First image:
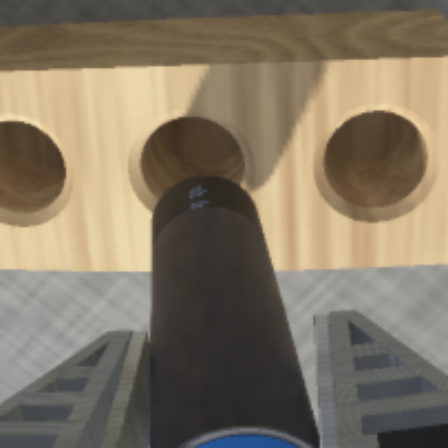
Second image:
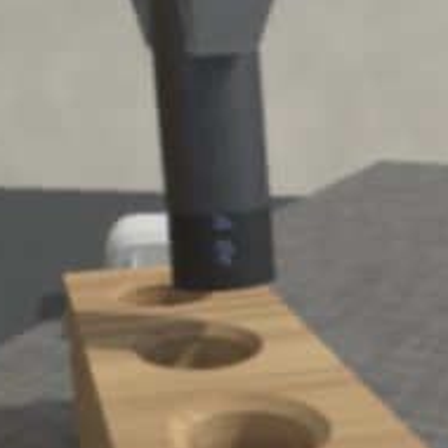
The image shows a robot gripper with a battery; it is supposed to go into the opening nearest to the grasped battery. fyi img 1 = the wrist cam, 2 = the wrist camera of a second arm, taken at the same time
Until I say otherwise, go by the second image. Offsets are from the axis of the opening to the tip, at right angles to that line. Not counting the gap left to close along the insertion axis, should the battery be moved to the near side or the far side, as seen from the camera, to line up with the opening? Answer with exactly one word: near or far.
near
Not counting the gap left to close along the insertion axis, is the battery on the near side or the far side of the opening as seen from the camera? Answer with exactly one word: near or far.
far
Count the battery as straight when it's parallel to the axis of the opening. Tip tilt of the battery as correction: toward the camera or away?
As correction, the tip should be tilted 8° away from the camera.
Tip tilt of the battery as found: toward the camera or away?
As found, the tip is tilted 8° toward the camera.
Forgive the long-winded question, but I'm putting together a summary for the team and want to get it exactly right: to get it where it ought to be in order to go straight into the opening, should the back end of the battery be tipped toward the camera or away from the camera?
Toward
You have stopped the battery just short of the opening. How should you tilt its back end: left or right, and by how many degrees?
Right, 3°
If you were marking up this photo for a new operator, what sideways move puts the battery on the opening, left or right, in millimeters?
Left, 5.0 mm
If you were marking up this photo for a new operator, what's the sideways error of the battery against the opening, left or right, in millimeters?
Right, 5.0 mm
